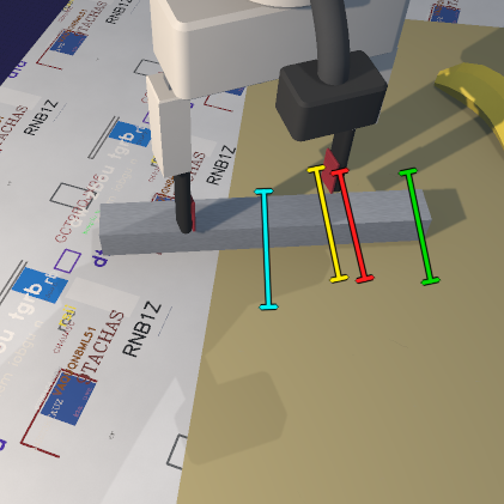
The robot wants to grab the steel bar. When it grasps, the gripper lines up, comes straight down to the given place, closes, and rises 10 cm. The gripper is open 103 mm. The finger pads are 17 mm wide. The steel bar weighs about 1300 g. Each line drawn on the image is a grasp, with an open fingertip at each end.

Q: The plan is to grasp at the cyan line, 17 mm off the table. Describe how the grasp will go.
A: It's held firmly, and lifts cleanly.
